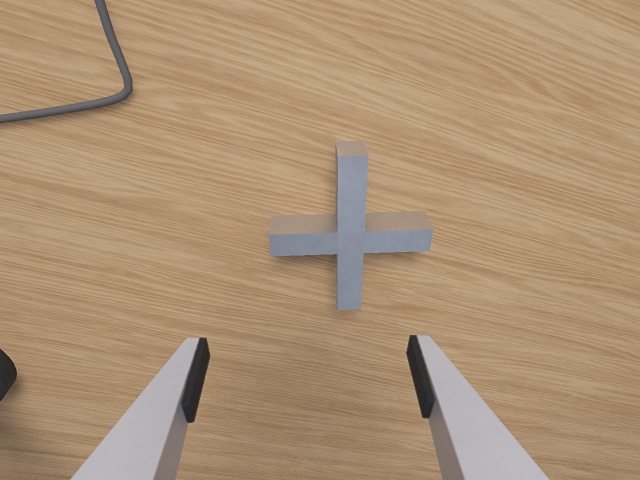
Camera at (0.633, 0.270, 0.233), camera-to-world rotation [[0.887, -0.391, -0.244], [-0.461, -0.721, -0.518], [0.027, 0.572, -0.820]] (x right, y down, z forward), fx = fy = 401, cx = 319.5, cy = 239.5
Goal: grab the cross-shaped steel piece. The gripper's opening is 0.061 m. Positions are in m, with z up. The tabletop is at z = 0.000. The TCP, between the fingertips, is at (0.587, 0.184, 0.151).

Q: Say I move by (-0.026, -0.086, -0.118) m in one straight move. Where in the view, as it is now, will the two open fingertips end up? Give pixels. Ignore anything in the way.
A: (289, 295) and (380, 294)

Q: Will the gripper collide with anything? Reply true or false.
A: false

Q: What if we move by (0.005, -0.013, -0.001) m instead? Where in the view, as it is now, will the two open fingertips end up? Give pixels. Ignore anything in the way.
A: (247, 360) and (436, 357)

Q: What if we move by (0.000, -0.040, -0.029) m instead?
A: (281, 347) and (426, 346)

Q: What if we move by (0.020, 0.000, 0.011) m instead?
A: (261, 354) and (484, 351)

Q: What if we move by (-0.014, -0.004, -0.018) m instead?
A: (194, 324) and (365, 322)

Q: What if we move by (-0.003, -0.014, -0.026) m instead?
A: (239, 316) and (399, 314)

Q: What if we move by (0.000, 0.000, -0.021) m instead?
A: (221, 298) and (395, 296)

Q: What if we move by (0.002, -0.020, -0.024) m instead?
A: (256, 325) and (416, 323)
